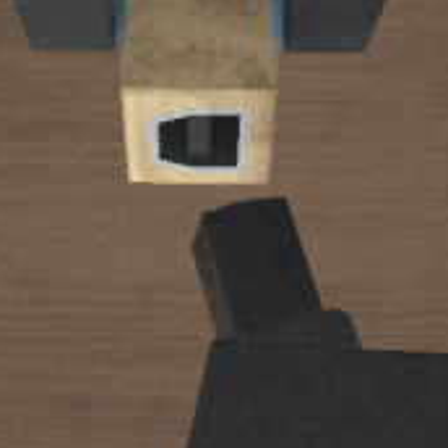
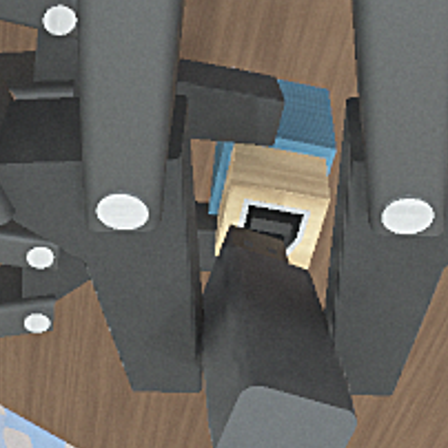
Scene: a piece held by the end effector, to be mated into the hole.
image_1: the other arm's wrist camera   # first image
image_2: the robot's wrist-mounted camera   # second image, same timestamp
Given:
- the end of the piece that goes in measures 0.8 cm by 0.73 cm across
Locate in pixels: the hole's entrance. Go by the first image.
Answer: [198, 141]
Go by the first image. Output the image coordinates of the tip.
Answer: [235, 223]
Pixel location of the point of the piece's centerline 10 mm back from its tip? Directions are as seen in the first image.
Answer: [266, 325]
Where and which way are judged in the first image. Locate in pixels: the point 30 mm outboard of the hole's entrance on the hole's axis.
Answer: [196, 436]
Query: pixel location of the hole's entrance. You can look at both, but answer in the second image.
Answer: [270, 229]
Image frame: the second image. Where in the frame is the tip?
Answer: [247, 253]
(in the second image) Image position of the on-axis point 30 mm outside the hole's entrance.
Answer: [271, 362]
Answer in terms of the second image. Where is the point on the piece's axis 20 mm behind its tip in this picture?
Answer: [260, 318]
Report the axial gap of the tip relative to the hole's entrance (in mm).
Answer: 11.9
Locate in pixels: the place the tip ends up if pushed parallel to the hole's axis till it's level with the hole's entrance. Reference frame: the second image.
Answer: [248, 207]
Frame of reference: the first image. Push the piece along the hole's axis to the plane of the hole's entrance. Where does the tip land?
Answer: [233, 115]
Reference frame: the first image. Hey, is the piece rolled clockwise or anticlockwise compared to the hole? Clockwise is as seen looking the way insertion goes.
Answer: Clockwise
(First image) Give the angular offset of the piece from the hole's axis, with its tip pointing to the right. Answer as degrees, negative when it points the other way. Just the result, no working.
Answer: -14
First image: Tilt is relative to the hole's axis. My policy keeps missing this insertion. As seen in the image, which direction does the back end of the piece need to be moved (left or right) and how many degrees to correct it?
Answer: Left, 14 degrees
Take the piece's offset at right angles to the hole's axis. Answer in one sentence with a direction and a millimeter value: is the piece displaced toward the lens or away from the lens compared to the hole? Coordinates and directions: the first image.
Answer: It is displaced 4.2 mm toward the lens.
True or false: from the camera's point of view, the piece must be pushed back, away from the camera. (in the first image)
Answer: True
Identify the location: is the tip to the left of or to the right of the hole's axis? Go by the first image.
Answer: Right
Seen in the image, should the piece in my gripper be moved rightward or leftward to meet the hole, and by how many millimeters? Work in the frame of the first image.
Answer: Leftward, 3.4 mm
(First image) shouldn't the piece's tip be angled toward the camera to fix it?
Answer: no
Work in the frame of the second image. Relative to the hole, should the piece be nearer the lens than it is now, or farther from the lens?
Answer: Farther
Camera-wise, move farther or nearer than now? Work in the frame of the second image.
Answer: Farther
